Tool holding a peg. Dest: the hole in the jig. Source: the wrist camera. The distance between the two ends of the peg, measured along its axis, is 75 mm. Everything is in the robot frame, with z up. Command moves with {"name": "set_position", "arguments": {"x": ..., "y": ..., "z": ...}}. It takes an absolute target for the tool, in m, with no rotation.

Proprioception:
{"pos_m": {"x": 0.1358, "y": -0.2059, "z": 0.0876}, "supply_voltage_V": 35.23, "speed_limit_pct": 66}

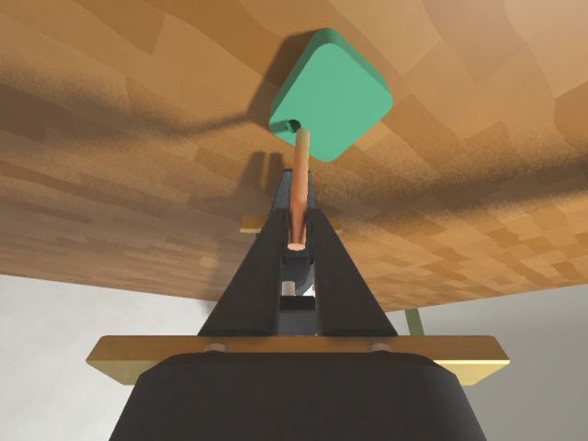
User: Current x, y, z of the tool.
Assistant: {"x": 0.1358, "y": -0.2059, "z": 0.0876}
